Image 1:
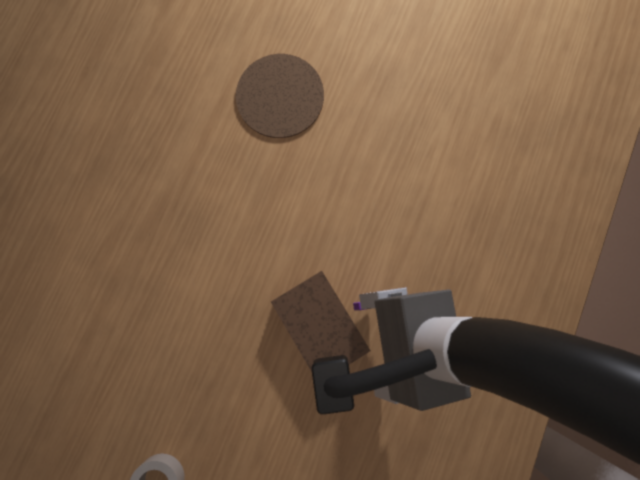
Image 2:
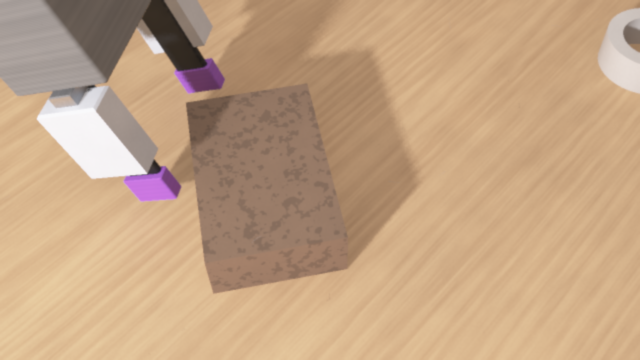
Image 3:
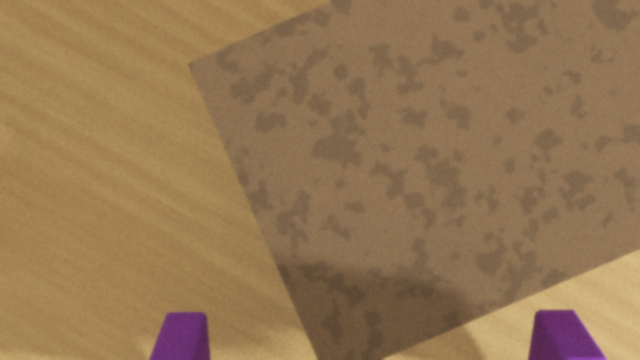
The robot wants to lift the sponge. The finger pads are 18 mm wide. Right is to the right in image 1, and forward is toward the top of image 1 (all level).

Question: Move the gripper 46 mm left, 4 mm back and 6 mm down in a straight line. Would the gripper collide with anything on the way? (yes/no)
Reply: yes
